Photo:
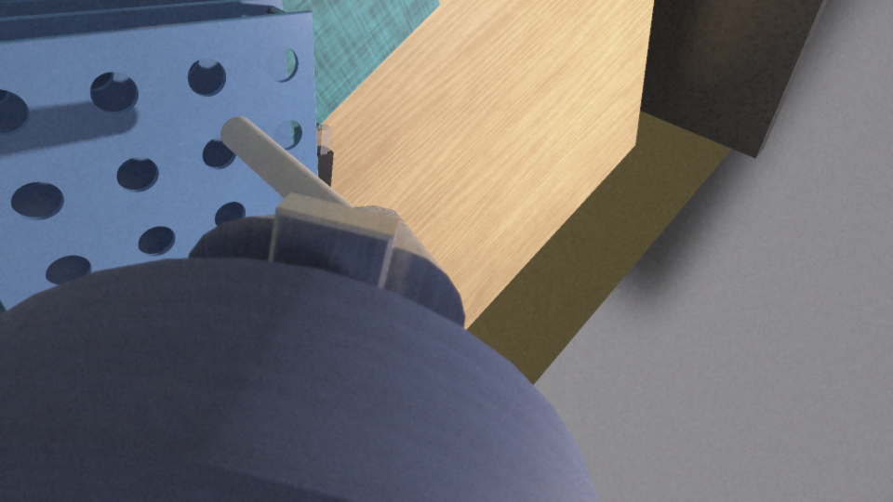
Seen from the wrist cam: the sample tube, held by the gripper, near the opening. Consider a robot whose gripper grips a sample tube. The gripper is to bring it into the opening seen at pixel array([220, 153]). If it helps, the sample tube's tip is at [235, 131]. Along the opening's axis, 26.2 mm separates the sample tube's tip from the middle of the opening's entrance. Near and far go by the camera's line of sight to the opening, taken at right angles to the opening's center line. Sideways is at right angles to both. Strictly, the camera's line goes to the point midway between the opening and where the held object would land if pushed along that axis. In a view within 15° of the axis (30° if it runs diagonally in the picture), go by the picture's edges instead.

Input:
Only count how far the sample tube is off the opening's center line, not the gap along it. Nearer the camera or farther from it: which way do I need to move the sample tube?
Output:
Farther from it.
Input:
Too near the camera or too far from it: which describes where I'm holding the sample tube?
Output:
Too near the camera.
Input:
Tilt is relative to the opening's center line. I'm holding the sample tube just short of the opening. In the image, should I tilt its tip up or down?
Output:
Down
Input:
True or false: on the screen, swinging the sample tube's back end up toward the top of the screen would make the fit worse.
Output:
False
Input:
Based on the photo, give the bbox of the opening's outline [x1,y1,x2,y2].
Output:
[202, 136, 236, 169]
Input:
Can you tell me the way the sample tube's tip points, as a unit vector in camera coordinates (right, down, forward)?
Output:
[-0.69, -0.54, 0.48]
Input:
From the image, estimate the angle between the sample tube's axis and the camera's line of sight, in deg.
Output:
36 degrees
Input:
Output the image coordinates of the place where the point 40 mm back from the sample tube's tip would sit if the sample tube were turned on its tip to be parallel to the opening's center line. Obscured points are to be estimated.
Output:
[296, 178]
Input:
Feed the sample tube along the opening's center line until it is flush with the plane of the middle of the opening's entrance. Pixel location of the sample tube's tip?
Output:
[202, 105]
